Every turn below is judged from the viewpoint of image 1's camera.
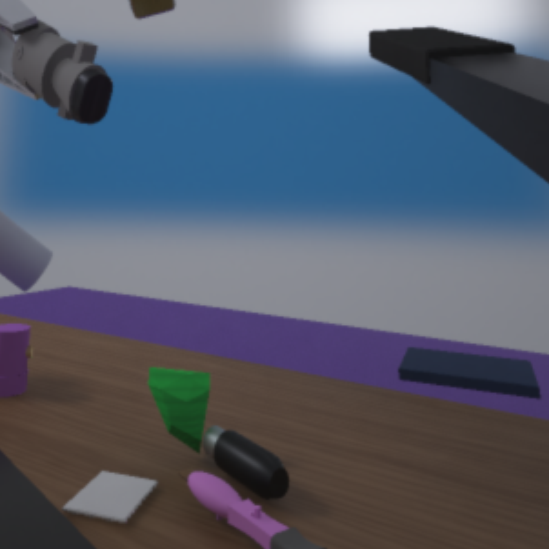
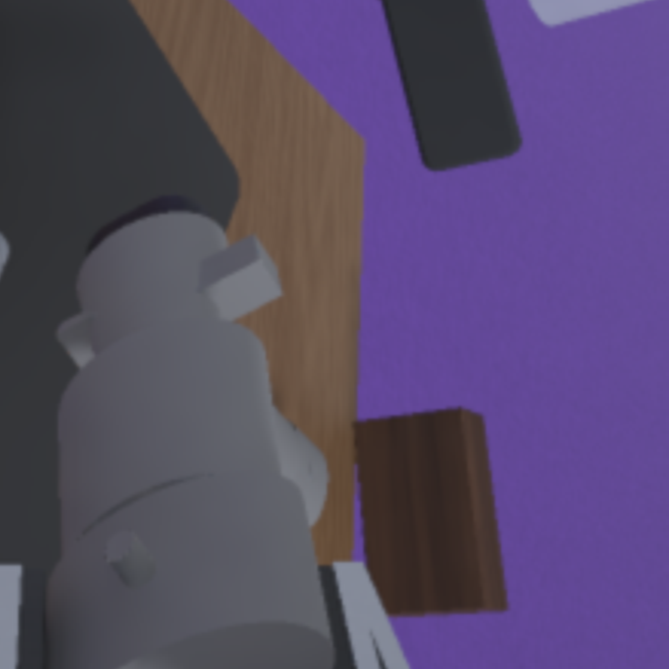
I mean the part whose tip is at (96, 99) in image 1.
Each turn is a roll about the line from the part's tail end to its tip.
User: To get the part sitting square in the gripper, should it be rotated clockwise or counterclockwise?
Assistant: counterclockwise

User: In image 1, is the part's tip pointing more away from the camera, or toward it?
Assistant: toward

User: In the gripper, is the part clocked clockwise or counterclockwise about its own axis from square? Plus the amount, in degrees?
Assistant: clockwise, 32°
